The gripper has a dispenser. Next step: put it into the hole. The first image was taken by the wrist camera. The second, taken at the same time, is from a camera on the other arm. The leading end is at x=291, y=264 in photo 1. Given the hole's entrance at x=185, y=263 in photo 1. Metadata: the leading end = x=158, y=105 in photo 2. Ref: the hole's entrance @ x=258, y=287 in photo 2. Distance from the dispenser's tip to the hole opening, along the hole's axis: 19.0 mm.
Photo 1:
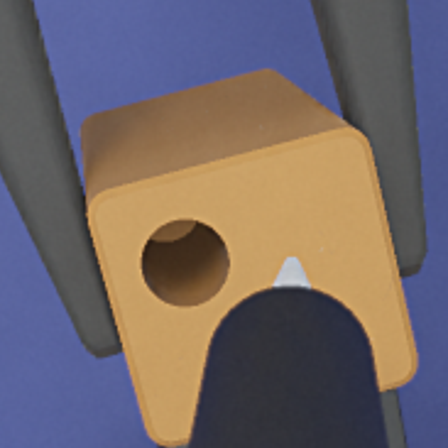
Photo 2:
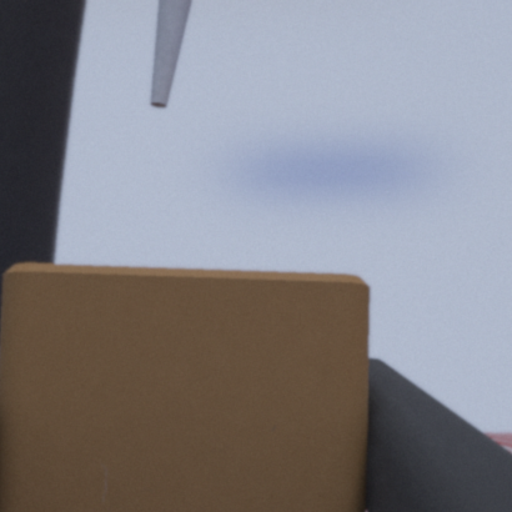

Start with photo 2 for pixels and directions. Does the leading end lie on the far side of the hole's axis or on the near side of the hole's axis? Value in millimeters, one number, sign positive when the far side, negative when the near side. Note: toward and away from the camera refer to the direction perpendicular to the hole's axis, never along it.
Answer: -1
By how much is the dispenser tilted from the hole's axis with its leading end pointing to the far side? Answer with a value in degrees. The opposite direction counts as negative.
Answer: 1
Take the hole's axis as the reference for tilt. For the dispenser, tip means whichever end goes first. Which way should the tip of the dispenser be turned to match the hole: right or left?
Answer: Right
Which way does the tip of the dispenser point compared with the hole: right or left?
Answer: Left
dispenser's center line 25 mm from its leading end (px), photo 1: x=291, y=311
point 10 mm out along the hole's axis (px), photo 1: x=190, y=278
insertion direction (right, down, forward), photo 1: [-0.11, -0.31, 0.94]
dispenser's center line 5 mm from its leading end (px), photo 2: x=165, y=59
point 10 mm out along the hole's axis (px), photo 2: x=261, y=193
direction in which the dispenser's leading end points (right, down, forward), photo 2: [-0.15, 0.99, -0.05]
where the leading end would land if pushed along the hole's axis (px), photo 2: x=151, y=283
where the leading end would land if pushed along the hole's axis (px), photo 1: x=273, y=236
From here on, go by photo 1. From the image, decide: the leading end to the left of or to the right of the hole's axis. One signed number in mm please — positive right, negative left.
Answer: 11
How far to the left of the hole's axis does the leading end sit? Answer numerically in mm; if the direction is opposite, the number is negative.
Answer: -11
